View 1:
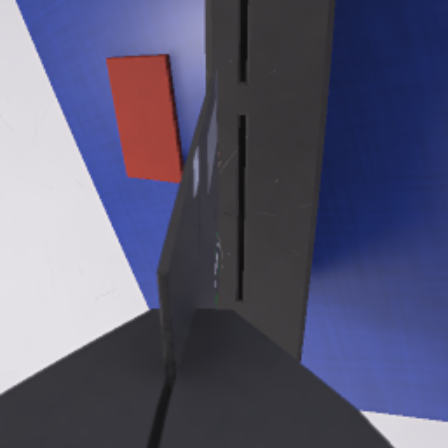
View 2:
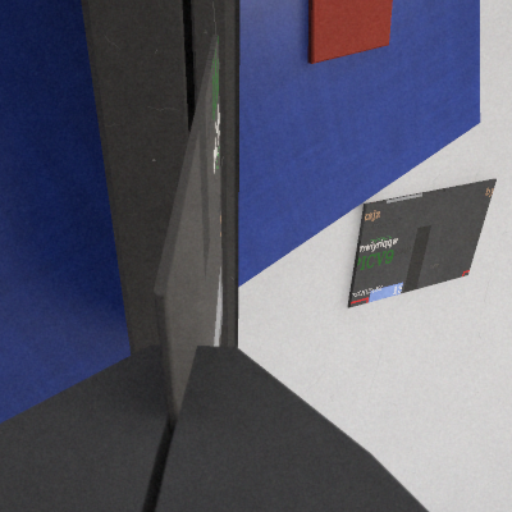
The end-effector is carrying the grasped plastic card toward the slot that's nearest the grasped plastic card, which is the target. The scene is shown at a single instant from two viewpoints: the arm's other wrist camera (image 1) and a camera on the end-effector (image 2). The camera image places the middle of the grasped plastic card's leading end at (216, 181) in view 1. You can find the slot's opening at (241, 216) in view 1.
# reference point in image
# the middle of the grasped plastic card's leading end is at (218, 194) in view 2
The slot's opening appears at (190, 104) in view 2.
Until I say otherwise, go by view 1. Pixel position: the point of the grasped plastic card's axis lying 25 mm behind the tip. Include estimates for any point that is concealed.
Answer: (210, 229)
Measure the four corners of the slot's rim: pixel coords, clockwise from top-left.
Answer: (239, 118), (246, 118), (243, 298), (237, 298)
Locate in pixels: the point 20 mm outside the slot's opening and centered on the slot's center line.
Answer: (237, 257)
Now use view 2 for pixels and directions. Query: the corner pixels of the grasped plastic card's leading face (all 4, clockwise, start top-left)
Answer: (213, 44), (218, 44), (222, 304), (218, 304)
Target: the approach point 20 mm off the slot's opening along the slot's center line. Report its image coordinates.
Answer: (185, 131)
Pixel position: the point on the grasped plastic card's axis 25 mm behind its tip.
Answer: (212, 251)
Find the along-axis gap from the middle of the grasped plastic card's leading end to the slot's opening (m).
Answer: 0.0094
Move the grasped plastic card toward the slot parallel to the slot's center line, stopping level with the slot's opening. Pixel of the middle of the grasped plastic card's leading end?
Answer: (219, 179)
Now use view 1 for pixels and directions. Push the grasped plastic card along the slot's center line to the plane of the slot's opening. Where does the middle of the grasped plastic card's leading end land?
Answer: (219, 165)
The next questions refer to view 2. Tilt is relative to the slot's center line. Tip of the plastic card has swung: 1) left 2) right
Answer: 2
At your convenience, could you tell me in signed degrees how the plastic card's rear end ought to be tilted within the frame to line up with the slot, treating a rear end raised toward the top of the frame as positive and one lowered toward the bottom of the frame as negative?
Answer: +3°
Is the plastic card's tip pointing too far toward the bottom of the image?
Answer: No
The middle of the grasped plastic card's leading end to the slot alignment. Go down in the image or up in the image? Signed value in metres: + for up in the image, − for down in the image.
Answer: +0.0142
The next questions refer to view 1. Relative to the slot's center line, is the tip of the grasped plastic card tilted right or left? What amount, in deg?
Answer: 1 degree left
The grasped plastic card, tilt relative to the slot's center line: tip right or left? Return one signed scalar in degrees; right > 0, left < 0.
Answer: -1
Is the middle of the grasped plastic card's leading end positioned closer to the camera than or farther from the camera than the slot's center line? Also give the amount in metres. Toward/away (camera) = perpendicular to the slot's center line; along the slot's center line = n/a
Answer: 0.0135 m closer
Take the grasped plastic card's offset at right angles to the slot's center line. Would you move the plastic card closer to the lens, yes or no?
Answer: No
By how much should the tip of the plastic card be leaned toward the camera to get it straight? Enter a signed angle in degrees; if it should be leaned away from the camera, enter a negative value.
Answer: 3°
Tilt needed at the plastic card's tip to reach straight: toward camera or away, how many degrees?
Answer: Toward, 3°
